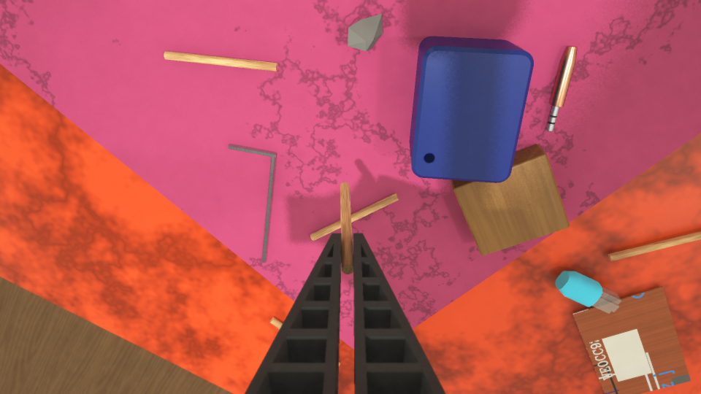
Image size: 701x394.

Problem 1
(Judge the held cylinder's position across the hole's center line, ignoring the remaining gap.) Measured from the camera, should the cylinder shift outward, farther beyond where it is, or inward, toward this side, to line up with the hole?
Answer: Inward
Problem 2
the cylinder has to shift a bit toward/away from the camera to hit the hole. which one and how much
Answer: toward, 10 mm
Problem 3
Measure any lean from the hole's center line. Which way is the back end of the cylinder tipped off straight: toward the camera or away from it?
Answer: The back end is tipped away from the camera.
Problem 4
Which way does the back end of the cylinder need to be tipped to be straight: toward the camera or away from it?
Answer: The back end needs to be tipped toward the camera.
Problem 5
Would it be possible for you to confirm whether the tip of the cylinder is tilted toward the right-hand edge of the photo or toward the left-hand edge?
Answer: It is tilted toward the left-hand edge.
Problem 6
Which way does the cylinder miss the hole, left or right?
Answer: left
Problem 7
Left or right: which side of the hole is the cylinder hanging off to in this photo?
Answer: left
